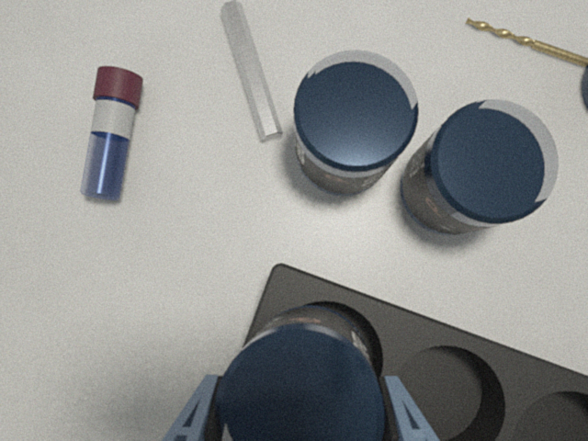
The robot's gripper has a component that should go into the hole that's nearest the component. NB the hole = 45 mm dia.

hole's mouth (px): (325, 359)
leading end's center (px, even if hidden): (309, 364)
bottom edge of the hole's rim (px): (325, 418)
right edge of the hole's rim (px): (383, 359)
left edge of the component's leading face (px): (256, 363)
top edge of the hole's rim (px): (325, 300)
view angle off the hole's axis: 10°
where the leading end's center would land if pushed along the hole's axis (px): (309, 360)

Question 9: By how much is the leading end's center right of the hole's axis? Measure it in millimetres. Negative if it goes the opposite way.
-6

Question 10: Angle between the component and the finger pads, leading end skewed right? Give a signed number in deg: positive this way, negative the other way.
+4

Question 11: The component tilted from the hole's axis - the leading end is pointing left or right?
right

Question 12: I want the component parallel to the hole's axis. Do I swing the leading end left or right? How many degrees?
left, 4°

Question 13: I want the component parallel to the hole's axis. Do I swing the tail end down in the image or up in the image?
up

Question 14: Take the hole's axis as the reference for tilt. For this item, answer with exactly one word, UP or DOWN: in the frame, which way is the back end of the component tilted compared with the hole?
DOWN
